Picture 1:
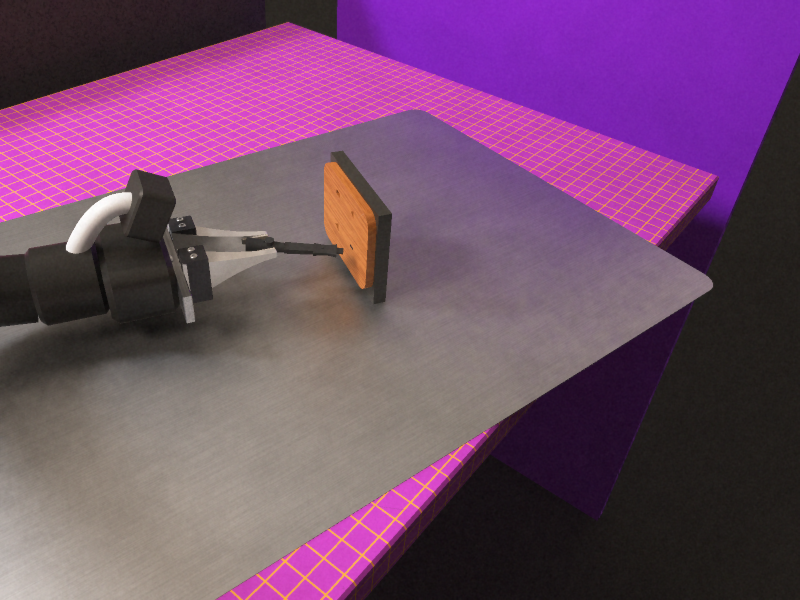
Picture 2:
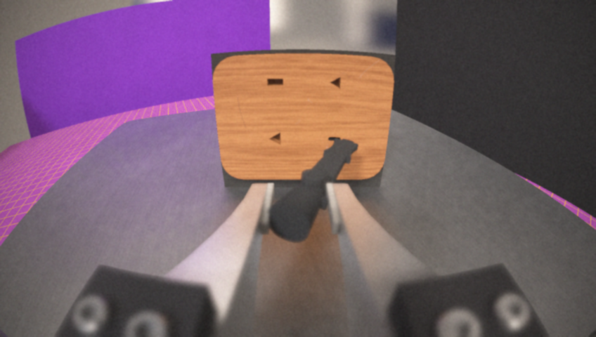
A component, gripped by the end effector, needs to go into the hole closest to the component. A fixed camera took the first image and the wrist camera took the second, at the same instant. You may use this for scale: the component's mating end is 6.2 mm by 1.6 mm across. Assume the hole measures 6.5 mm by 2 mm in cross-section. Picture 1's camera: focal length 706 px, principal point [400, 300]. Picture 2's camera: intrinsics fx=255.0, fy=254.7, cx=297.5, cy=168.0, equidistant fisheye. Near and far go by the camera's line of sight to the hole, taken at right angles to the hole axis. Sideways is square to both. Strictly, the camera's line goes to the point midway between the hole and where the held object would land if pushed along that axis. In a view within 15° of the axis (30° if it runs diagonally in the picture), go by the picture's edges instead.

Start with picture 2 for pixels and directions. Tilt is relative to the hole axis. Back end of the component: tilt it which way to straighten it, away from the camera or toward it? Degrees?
Away from the camera, 11.8°

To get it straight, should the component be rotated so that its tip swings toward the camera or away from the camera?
Toward the camera

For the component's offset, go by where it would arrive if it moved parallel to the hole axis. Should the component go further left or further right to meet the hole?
left

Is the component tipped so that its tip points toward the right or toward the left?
Its tip points toward the right.
